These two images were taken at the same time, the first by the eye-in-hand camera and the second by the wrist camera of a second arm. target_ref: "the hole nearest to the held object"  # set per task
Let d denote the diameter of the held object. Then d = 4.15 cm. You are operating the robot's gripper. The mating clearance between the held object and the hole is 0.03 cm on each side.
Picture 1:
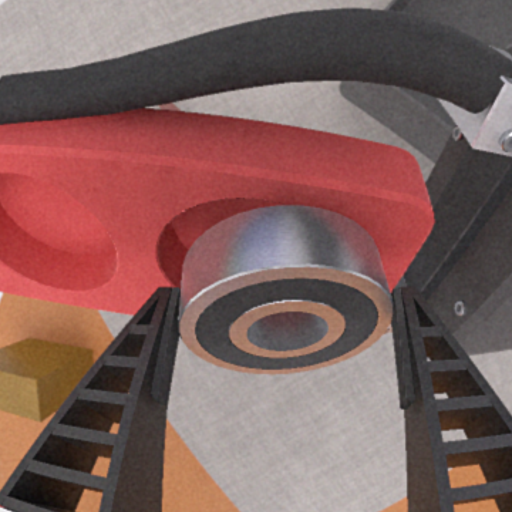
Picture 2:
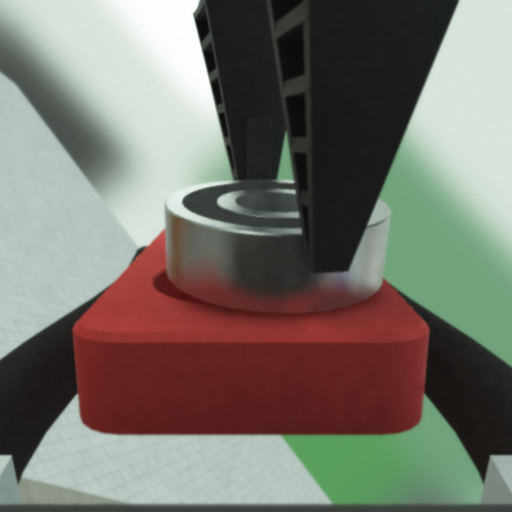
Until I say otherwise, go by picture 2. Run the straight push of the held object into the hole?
Not yet. Tilt the held object's rear end 7 deg away from the viewer, pivoting on its leading end. Shift the held object 0.37 cm to the left and 0.66 cm away from the viewer. Then push it straight in.
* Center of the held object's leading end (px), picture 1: [282, 277]
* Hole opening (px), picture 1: [250, 270]
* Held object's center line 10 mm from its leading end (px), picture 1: [286, 319]
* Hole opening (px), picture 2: [255, 277]
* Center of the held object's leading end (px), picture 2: [274, 267]
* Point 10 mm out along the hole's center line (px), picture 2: [255, 229]
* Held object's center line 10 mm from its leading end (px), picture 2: [276, 217]
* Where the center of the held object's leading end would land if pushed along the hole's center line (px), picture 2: [273, 285]
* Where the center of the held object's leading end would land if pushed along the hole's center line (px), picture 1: [282, 264]
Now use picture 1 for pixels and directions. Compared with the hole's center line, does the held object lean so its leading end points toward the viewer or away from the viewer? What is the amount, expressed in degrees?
Away, 1 deg
